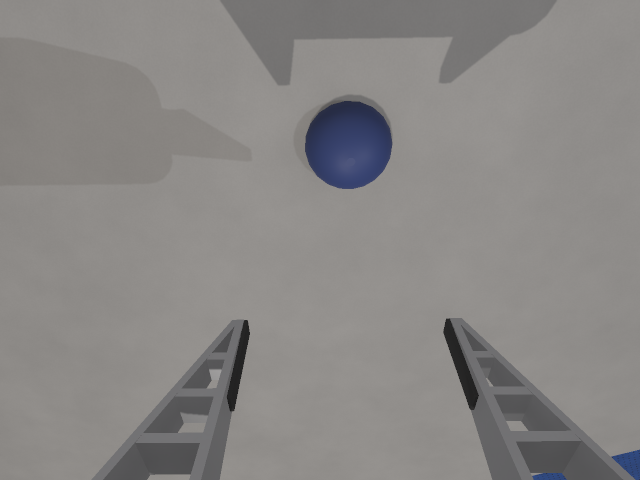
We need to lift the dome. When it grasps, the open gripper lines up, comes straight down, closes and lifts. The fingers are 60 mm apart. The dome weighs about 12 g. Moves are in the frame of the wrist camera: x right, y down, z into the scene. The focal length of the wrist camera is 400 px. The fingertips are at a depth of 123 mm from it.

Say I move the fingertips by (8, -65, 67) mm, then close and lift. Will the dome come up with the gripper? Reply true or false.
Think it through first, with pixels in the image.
Open fingertips: (289, 159) and (416, 158)
Their height above the table: 7 mm
Way in: clear.
The fingers overlap it by 14 mm from their tips.
Width at the pads: 39 mm
Once gripped, the pads press on it about 20° from head-on.
Weight: about 12 g
Center of mass: (349, 151), 4 mm horizontally from the middle of where it's gripped
The pads can hold that.
Answer: true
